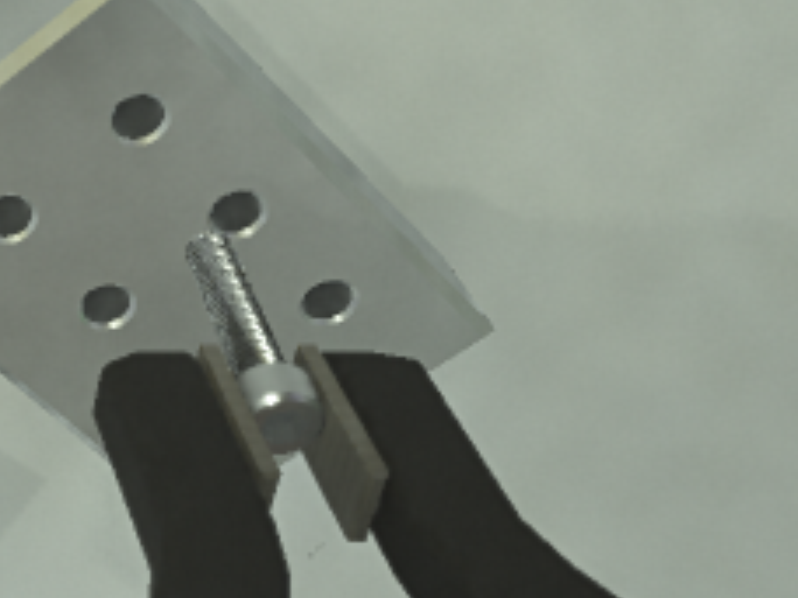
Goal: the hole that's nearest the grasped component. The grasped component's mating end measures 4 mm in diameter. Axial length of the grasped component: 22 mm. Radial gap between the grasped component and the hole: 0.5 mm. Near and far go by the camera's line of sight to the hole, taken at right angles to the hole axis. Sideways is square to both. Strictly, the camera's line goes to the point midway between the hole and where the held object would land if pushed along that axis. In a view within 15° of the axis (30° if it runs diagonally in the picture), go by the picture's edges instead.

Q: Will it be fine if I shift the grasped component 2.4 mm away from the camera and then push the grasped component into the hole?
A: No. That move goes the wrong way. Tilt the grasped component's back end 3° right, pivoting on its tip. Move the grasped component 2.4 mm toward the camera. Then guide it straight in.
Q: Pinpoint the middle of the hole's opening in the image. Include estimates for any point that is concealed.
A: [139, 120]
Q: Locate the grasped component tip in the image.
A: [208, 248]
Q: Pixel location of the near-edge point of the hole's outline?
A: [129, 101]
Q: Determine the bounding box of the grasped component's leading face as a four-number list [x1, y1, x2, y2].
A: [184, 230, 232, 267]
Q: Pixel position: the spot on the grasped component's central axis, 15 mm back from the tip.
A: [257, 365]
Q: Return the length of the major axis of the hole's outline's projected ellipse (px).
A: 54
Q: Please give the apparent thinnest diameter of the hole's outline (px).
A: 42
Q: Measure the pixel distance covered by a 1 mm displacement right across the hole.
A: 11.1
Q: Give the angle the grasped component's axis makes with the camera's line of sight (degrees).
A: 40
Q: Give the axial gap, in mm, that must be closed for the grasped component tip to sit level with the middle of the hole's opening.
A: 17.7 mm
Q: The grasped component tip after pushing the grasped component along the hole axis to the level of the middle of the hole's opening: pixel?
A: [150, 137]
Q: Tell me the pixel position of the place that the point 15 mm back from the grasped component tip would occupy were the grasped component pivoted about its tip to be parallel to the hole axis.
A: [268, 363]
